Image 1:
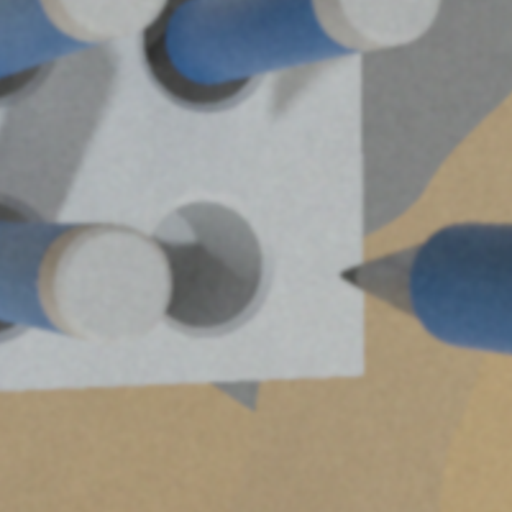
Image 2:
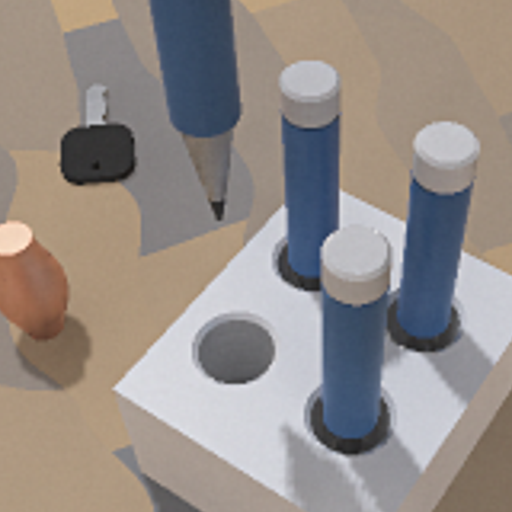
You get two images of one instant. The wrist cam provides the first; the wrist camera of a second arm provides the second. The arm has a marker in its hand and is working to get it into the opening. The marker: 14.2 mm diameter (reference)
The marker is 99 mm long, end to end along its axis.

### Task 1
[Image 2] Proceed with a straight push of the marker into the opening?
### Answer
Yes. It's lined up and straight, so guide it straight in.
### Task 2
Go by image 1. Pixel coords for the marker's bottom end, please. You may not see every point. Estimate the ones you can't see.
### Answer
(344, 275)
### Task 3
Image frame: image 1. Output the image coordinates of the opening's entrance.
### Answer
(207, 264)
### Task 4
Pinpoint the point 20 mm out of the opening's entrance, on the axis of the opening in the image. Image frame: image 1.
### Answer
(253, 268)
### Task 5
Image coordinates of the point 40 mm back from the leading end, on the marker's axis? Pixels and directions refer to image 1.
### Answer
(499, 287)
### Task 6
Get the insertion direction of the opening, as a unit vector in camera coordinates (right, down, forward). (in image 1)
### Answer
[-0.35, 0.05, 0.94]
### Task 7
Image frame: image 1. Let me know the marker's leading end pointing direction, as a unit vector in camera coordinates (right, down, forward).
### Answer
[-0.34, 0.05, 0.94]
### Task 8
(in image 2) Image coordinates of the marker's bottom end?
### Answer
(219, 218)
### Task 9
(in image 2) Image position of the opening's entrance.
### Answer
(236, 348)
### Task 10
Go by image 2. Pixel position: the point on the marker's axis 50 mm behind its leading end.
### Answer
(195, 40)
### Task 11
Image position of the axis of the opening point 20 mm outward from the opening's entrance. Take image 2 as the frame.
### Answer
(230, 304)
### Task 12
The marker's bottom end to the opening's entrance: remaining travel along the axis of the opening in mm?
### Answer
53 mm
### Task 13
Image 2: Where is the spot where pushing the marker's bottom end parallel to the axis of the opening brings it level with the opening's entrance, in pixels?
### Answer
(236, 347)
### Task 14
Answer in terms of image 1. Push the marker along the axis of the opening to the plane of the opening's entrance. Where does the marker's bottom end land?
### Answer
(205, 264)
